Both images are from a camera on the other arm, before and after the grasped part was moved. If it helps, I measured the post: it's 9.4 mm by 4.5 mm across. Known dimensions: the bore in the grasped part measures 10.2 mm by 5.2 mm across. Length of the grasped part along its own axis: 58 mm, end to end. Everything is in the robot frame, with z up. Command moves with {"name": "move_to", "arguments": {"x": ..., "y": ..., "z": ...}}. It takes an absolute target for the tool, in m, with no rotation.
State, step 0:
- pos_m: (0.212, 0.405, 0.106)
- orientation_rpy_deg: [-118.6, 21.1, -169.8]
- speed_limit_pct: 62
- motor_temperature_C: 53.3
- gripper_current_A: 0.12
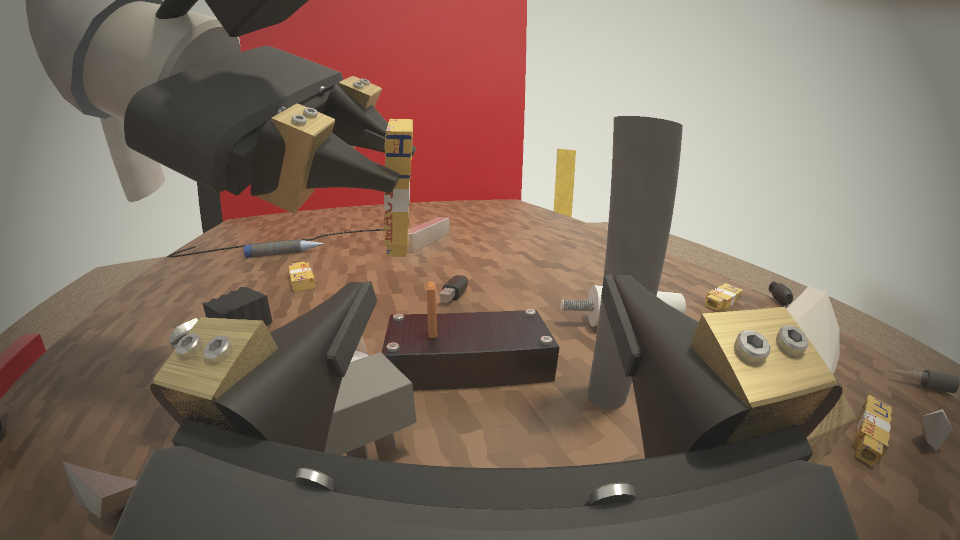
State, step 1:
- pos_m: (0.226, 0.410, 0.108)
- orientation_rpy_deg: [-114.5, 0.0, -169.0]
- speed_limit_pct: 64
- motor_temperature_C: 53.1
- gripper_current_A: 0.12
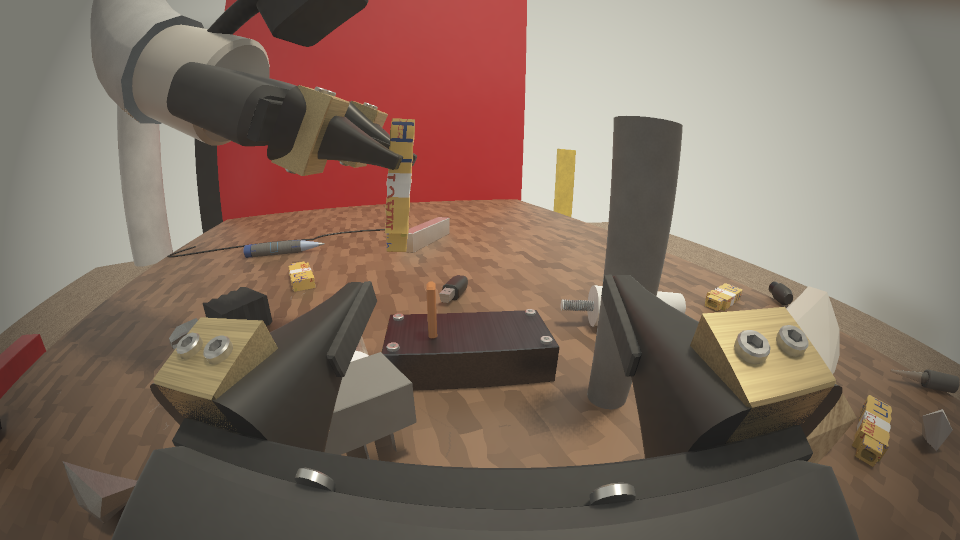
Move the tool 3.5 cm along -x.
{"name": "move_to", "arguments": {"x": 0.191, "y": 0.410, "z": 0.108}}
